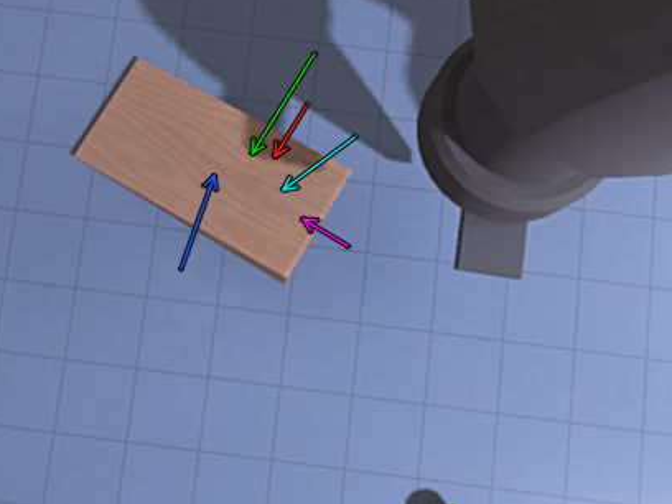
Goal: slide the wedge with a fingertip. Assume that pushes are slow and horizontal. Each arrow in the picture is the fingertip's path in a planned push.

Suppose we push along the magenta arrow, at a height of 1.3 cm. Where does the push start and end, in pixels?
From [348, 246] to [303, 219]

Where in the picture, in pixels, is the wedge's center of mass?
[237, 182]

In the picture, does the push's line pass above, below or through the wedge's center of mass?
Through it

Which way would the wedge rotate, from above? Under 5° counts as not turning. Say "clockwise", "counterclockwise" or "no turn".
no turn
